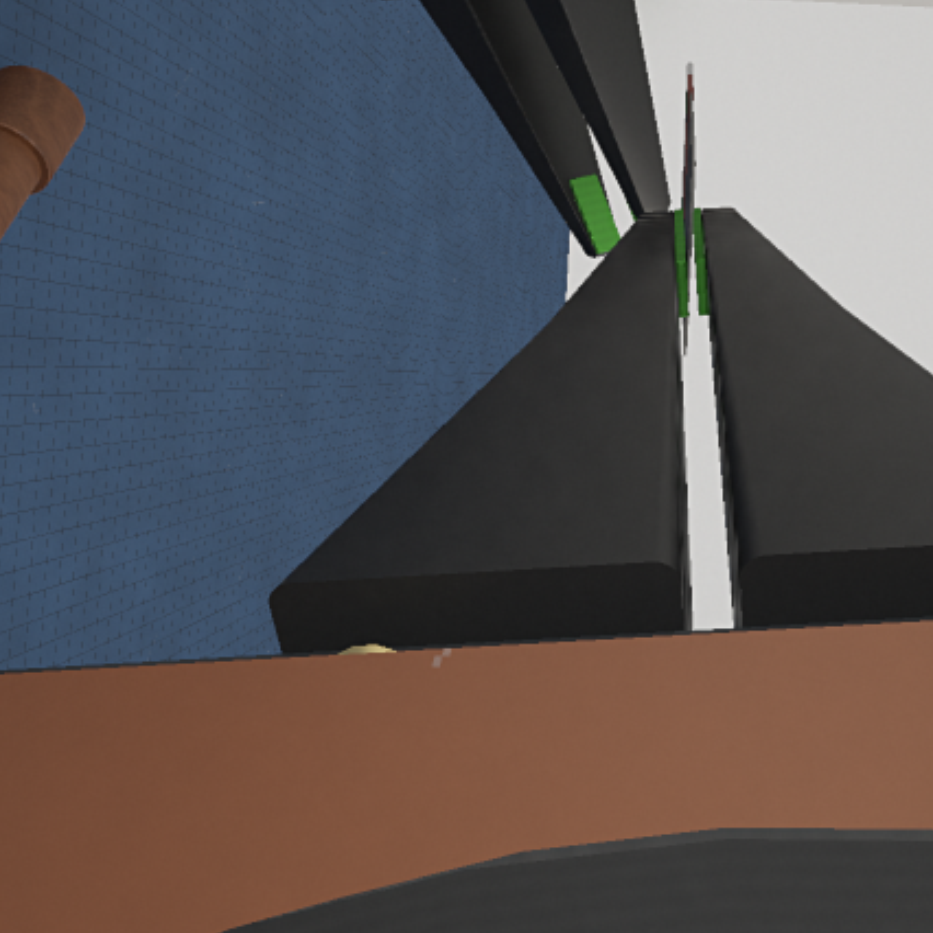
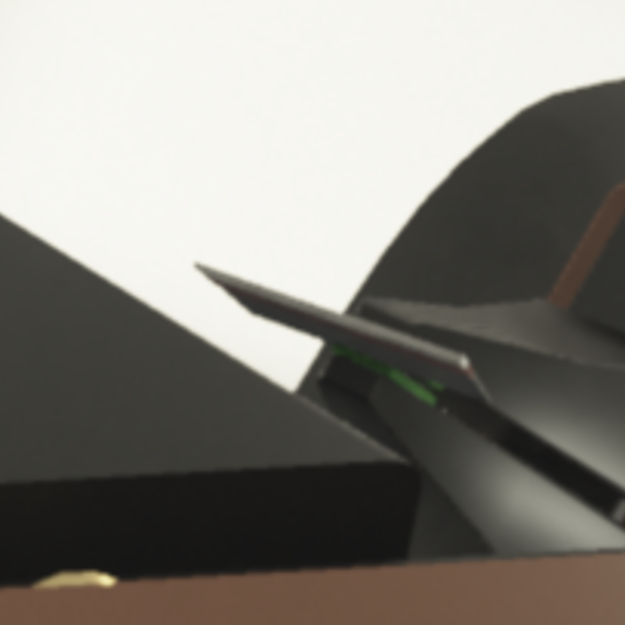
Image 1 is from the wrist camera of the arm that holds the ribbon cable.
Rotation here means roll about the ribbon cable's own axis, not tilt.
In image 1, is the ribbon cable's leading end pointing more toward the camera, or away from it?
Away
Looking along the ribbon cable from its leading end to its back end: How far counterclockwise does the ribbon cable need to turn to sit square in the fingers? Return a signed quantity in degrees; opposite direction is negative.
-5.4
